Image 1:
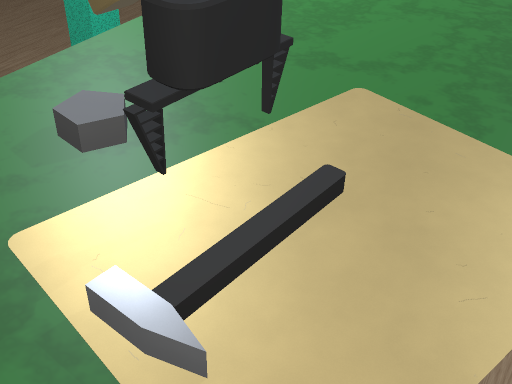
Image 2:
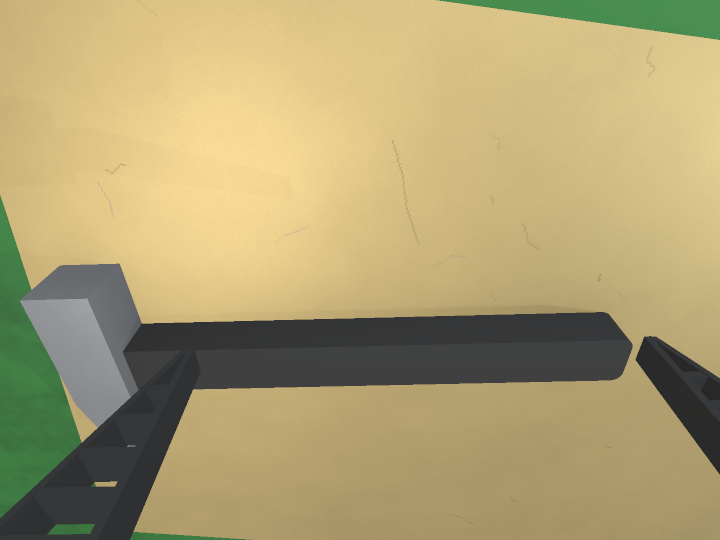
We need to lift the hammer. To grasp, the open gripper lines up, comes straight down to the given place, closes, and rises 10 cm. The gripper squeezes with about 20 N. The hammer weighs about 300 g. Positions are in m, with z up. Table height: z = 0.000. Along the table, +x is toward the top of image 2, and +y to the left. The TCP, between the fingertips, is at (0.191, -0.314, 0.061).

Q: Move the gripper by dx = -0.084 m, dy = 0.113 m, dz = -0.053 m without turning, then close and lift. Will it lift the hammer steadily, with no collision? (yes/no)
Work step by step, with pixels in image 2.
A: Open fingertips: (16, 418) and (247, 413)
Their height above the table: 0.008 m
Way in: clear.
The fingers overlap it by 0.014 m from their tips.
Width at the pads: 0.010 m
Once gripped, the pads press on it about 15° from head-on.
Weight: about 300 g
Center of mass: (140, 355), 0.039 m horizontally from the middle of where it's gripped
The pads can hold that.
Answer: yes
